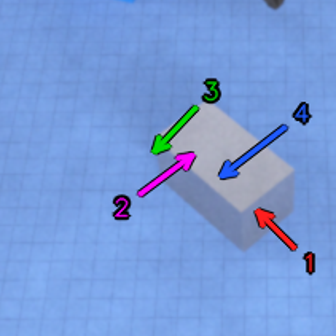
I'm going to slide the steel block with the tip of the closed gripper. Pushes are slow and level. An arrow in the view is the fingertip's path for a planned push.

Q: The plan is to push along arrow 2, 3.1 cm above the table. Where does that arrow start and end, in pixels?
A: From (140, 193) to (192, 155)

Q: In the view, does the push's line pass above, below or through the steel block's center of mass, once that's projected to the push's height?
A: Above it

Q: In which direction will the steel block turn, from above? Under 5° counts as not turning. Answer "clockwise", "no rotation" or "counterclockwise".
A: clockwise
